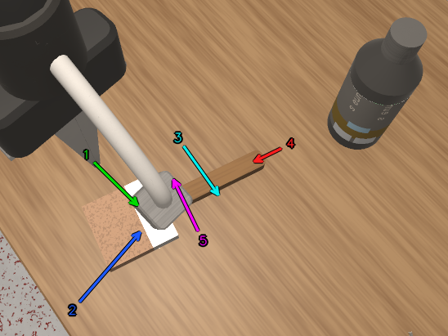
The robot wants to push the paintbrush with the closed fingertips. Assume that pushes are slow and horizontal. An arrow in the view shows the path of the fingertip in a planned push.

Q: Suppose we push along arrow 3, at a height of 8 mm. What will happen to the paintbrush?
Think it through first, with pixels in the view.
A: The push goes from (184, 146) to (217, 194).
In the view, it goes mostly down.
The center of mass is at (158, 208).
The push's line passes right of the center of mass.
Pushing down, right of the center of mass, turns it clockwise.
Answer: It slides, and turns clockwise by about 15° (seen from above).
